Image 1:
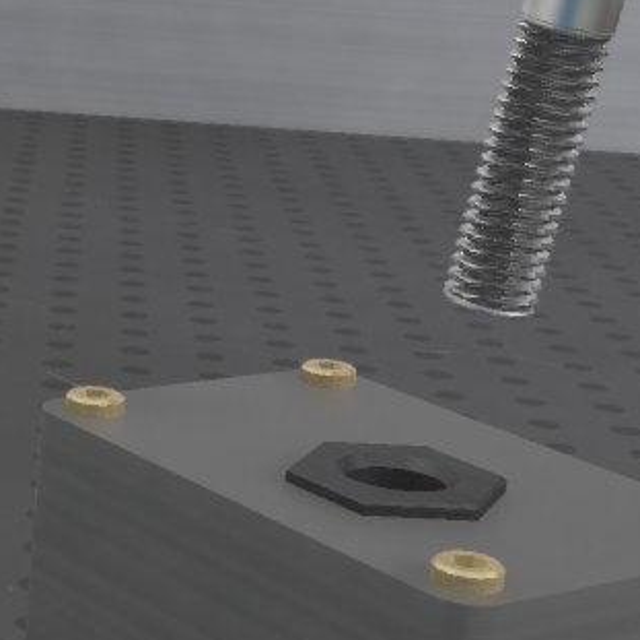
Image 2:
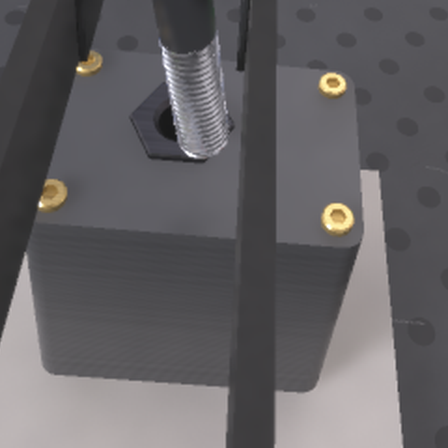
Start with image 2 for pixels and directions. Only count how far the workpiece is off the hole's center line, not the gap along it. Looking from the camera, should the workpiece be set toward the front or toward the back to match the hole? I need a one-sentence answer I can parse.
It should be set toward the back.
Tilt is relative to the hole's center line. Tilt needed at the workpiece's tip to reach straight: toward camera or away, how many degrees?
Toward, 4°
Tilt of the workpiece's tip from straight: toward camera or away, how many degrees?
Away, 4°
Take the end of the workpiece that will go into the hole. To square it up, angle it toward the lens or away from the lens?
Toward the lens
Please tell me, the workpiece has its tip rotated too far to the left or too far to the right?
Too far to the right.
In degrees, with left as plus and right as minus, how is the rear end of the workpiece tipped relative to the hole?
+8°
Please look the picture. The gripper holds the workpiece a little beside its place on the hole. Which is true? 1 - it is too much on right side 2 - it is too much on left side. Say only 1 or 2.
1
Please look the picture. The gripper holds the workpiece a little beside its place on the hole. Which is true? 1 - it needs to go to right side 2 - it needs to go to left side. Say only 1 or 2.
2
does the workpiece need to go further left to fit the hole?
yes
